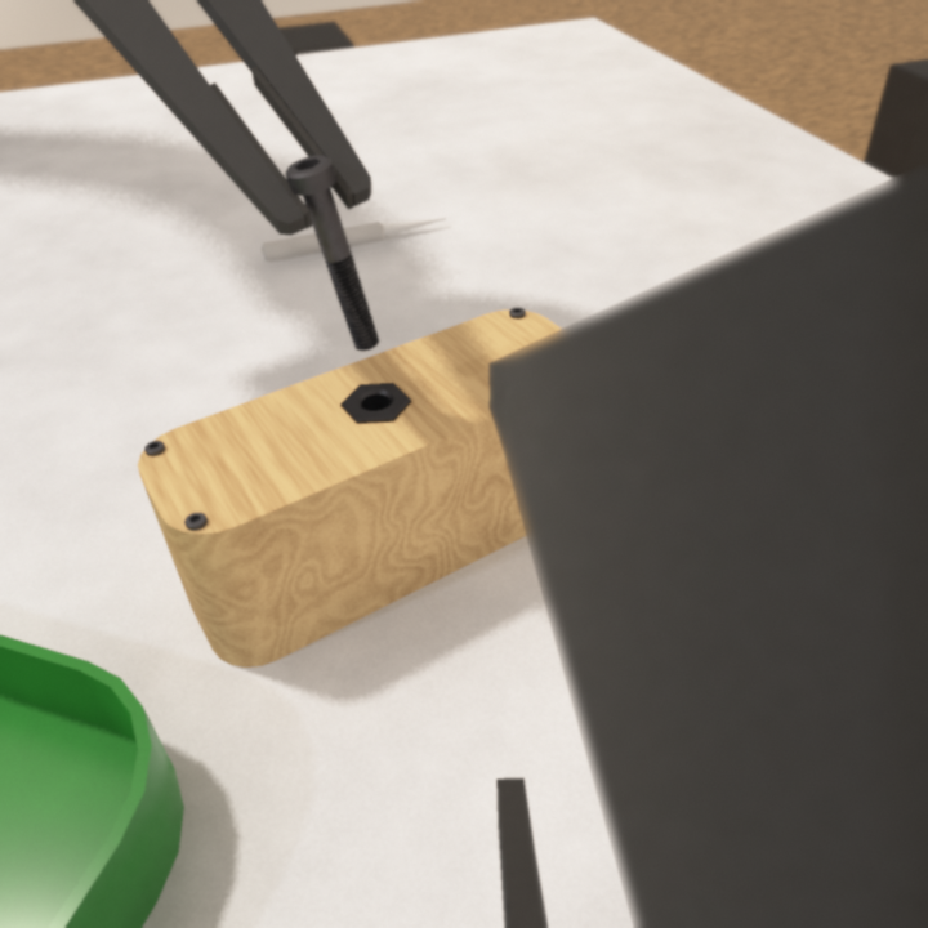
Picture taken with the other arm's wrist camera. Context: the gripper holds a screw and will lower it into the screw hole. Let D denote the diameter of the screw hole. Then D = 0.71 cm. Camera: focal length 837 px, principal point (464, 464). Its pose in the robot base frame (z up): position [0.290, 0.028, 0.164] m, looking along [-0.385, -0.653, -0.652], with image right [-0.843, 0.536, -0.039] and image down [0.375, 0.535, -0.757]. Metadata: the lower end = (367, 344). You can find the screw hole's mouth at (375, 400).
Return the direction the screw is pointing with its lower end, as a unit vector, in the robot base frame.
[-0.15, 0.07, -0.99]
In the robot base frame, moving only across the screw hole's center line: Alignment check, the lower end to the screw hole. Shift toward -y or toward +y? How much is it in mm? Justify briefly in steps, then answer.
Move to the right ≈ 0.2 mm, along [-0.92, 0.40, 0.00]
Move further from the camera ≈ 0.2 mm, along [-0.40, -0.92, 0.00]
y: 0.2 × 0.4 + 0.2 × -0.92 = -0.1 mm
=> -y, 0.1 mm
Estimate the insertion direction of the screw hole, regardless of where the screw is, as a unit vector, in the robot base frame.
[0.00, 0.00, -1.00]
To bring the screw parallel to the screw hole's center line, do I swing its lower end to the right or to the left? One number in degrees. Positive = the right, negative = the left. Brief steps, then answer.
Lower end at (367, 344)
30 mm back along its center line: (326, 221)
If it were straight, that would be at (350, 217)
The difference has a component of 24.2 px to the left
At about 4.98 px/mm, that's 24.2 / 4.98 = 4.9 mm
Its top leans asin(4.9 / 30) = 9° that way, so its lower end points to the right
=> -9
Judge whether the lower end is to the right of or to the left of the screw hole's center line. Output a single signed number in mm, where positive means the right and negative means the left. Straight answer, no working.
-0.2
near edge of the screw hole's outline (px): (376, 409)
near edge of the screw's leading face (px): (368, 350)
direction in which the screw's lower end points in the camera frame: [0.20, 0.73, 0.65]
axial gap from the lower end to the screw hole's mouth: 15.9 mm
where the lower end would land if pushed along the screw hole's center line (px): (374, 400)
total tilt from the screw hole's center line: 9°
